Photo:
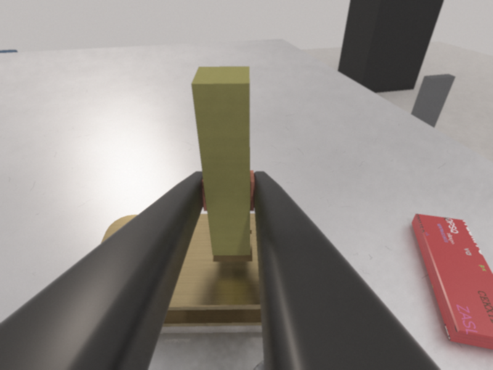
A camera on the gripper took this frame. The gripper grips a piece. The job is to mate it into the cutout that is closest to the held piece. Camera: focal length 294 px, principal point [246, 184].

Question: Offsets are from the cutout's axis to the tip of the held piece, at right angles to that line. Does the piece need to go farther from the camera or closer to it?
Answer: Farther from the camera, by 5 mm.
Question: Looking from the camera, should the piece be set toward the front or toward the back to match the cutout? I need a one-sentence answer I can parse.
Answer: It should be set toward the back.
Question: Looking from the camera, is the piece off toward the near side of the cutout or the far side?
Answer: Near side
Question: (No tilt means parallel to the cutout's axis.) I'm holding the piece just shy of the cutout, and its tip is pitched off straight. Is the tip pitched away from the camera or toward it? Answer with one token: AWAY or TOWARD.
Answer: TOWARD
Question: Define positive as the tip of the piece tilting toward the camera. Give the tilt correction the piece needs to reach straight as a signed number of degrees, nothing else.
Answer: -4
